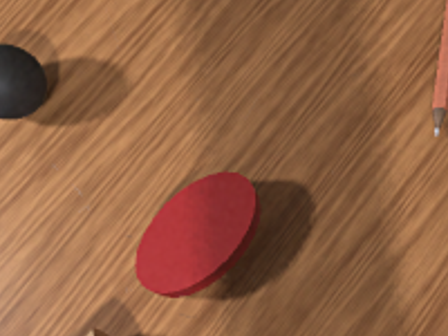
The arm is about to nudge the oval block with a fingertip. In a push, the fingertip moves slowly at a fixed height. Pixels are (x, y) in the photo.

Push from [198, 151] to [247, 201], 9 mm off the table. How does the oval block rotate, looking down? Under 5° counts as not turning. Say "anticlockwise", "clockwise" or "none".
clockwise
